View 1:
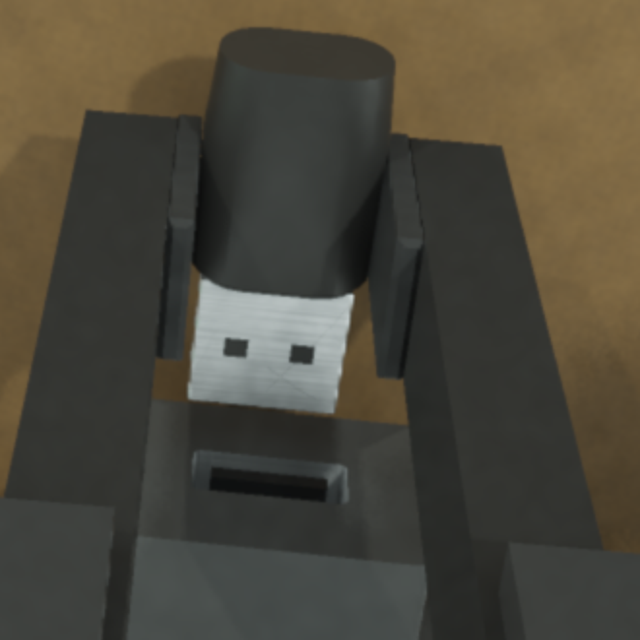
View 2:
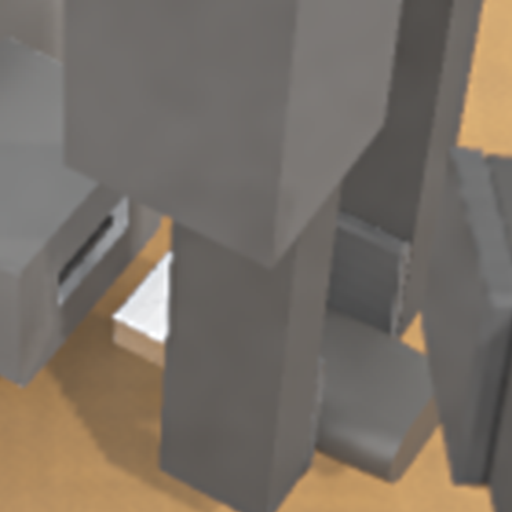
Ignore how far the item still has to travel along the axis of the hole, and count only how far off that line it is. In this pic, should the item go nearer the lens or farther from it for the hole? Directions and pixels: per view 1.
Nearer

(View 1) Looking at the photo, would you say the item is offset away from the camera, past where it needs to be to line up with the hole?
Yes

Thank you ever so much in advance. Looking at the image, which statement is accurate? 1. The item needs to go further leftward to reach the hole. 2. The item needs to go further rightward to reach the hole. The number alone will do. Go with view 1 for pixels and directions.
2
